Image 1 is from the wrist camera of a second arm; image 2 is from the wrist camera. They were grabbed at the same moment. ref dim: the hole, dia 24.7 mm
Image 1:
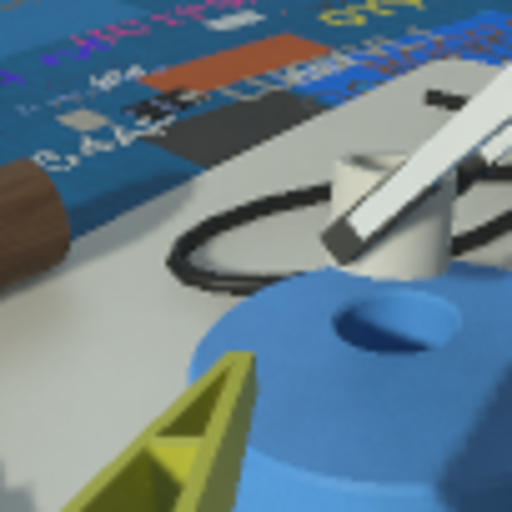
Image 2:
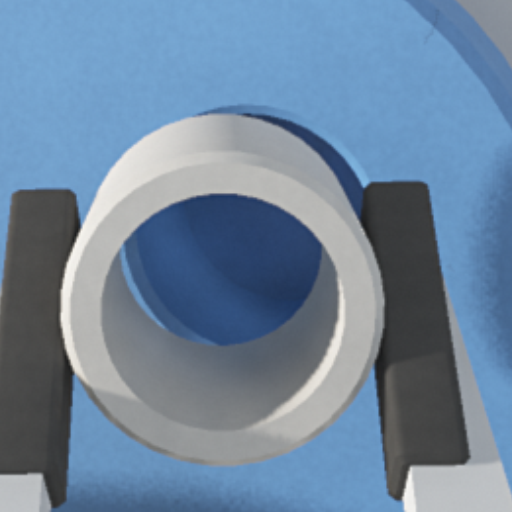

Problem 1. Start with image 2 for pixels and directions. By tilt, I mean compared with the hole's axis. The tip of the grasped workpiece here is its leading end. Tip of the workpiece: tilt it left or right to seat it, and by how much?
Right by 14°

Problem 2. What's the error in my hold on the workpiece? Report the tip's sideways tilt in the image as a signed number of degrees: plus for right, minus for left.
-14°

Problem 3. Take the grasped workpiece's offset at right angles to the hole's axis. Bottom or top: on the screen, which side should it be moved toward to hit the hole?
bottom

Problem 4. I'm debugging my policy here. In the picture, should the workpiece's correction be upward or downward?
Downward
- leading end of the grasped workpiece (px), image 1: (387, 263)
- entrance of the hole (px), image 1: (397, 320)
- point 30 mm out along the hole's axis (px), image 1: (396, 185)
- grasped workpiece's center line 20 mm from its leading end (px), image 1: (396, 164)
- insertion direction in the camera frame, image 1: [-0.05, 0.84, 0.54]
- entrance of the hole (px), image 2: (250, 236)
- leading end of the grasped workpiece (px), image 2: (221, 247)
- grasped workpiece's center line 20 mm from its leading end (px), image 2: (222, 312)
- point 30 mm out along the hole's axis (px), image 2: (170, 328)
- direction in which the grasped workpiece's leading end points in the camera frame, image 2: [0.00, -0.08, 1.00]
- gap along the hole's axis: 12.7 mm
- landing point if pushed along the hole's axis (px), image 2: (250, 216)
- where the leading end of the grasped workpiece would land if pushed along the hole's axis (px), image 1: (387, 318)
